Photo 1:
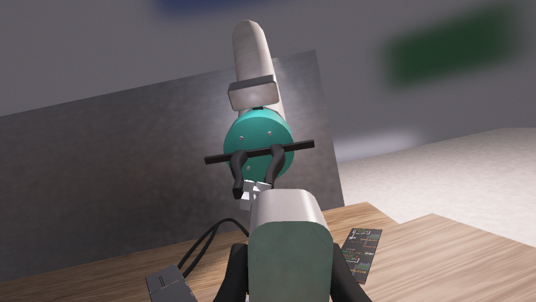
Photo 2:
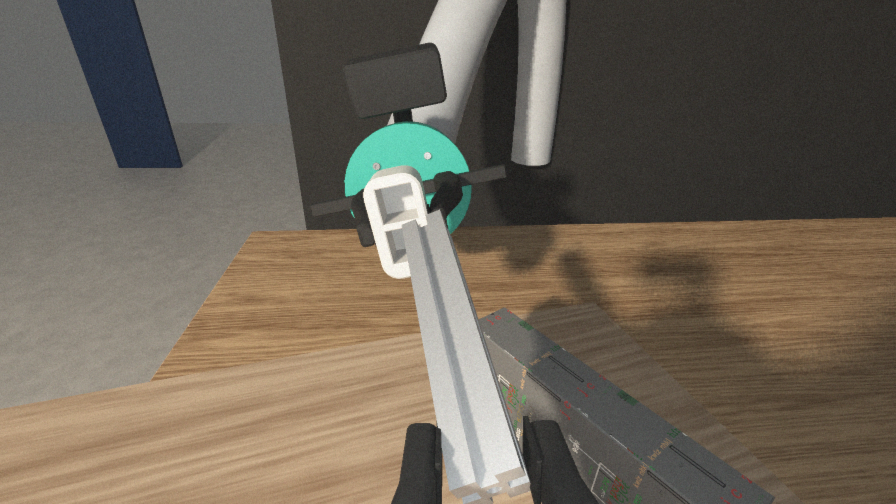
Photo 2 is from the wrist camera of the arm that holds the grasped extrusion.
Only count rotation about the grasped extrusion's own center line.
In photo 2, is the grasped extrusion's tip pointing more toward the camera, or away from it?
Away

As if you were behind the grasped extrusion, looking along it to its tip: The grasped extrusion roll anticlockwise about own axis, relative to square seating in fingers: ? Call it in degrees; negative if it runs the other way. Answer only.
18

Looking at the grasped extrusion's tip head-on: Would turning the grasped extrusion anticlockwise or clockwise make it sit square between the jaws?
Anticlockwise

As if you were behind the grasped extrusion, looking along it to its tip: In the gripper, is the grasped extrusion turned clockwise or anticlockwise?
Anticlockwise
